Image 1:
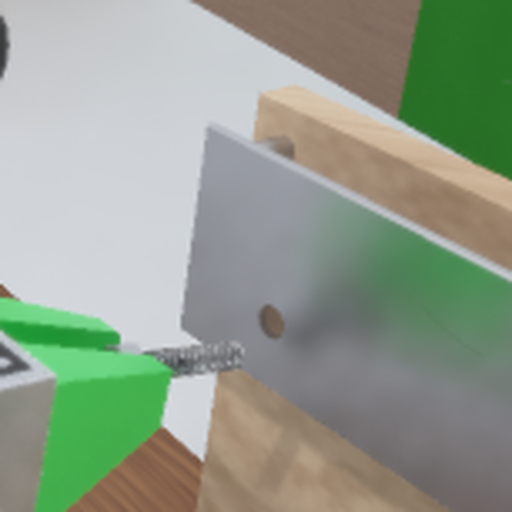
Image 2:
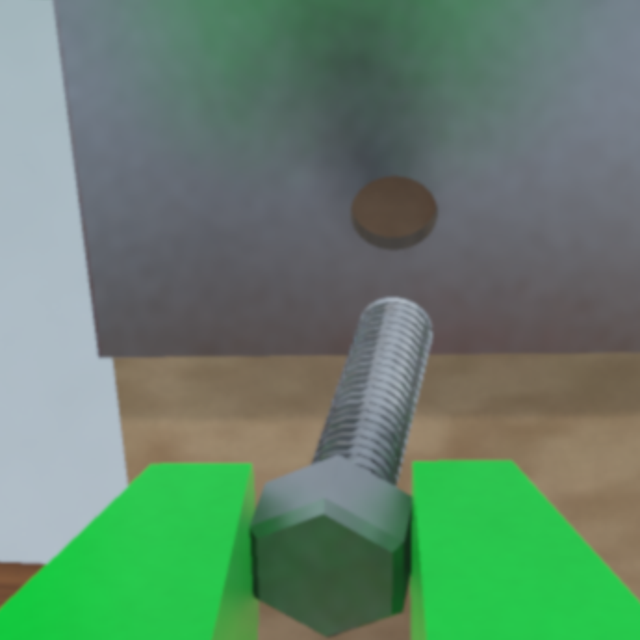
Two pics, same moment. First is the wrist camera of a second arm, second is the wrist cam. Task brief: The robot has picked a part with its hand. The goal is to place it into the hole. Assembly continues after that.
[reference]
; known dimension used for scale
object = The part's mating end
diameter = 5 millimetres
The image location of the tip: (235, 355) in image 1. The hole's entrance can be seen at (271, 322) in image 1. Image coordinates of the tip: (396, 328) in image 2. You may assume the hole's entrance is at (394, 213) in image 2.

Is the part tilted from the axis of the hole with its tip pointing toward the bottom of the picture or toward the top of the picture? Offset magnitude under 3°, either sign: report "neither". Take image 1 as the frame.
down

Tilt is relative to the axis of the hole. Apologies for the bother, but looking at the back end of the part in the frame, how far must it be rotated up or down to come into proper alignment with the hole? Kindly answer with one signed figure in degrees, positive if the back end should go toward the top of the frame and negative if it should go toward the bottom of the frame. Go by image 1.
-10°

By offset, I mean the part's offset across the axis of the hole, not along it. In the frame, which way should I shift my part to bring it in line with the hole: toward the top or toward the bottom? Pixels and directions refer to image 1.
top

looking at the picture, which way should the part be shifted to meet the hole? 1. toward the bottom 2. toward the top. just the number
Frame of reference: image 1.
2

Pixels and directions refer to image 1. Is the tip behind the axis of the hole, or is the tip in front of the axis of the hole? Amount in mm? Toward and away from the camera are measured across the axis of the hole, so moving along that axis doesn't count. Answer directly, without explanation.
behind, 2.8 mm

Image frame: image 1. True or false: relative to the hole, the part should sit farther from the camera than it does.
False

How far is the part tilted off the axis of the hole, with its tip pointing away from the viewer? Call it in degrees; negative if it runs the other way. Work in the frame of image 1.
-4

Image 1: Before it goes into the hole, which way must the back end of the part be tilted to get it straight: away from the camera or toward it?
The back end must be tilted 4° toward the camera.

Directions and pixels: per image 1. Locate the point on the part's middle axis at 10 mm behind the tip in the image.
(184, 361)

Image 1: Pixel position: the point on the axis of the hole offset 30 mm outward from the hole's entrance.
(130, 370)

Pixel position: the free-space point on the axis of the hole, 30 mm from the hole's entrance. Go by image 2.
(405, 538)

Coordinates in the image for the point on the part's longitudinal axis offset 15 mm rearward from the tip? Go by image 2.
(355, 469)

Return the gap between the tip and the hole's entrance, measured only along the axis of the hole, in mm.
7.1 mm

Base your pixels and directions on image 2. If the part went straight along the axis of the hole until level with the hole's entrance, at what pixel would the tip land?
(394, 266)

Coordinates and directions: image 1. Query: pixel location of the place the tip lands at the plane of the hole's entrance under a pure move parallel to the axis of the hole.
(267, 344)

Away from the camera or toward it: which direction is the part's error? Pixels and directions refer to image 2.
Away from the camera.
